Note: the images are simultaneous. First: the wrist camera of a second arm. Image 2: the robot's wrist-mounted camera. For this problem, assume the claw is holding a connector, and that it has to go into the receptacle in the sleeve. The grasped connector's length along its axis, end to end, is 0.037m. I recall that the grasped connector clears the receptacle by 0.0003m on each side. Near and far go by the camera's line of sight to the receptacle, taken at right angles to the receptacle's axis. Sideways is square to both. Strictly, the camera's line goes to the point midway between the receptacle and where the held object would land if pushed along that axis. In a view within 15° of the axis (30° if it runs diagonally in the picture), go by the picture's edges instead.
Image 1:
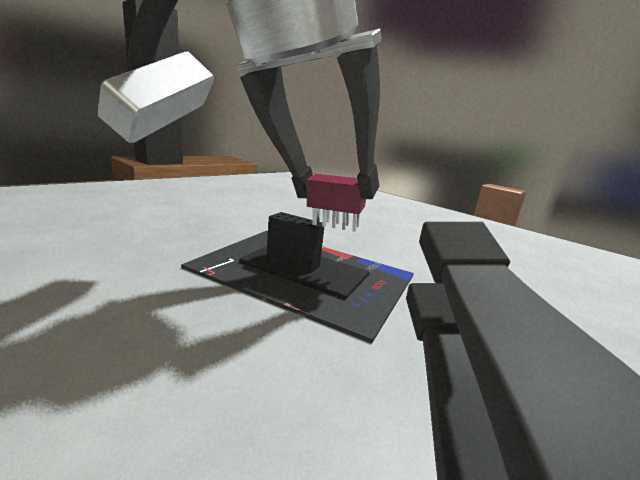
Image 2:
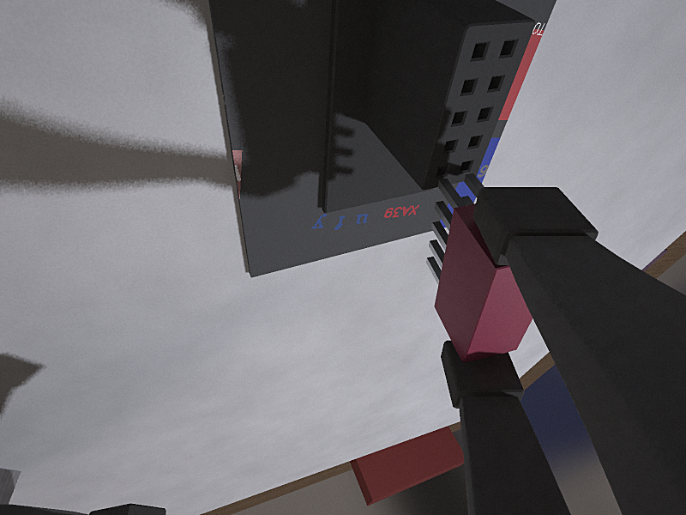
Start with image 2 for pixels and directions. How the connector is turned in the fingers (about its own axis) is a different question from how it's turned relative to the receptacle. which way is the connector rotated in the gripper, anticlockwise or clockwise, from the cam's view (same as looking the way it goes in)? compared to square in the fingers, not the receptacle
anticlockwise
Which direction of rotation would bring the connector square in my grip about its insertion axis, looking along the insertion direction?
Clockwise
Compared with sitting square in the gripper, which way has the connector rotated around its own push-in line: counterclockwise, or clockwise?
It has rotated counterclockwise, by 5 degrees.
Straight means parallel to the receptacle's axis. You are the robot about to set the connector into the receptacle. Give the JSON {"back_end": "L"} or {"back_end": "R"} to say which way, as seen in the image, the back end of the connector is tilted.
{"back_end": "L"}
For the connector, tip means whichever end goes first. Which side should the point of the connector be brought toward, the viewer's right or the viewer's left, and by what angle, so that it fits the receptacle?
The viewer's left, 5°
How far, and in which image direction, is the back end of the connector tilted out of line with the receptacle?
5° to the left
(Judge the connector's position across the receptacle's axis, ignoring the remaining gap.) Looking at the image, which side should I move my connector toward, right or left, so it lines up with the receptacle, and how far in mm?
Right, 24.2 mm
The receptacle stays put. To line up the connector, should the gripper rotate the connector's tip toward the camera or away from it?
Rotate the tip 8° toward the camera.
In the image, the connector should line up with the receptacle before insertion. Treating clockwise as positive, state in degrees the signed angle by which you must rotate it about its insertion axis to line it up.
+7°
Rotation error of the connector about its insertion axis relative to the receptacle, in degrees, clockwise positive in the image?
-7
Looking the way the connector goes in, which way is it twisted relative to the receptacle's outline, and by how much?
Counterclockwise, 7°
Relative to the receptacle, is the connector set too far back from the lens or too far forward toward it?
Too far back from the lens, 24.1 mm.
